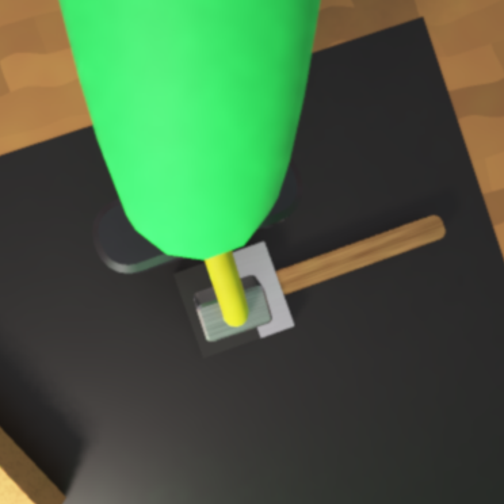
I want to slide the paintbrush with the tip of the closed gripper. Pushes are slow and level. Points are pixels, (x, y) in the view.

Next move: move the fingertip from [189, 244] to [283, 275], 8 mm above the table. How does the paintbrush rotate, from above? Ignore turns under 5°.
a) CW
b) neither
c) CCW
b
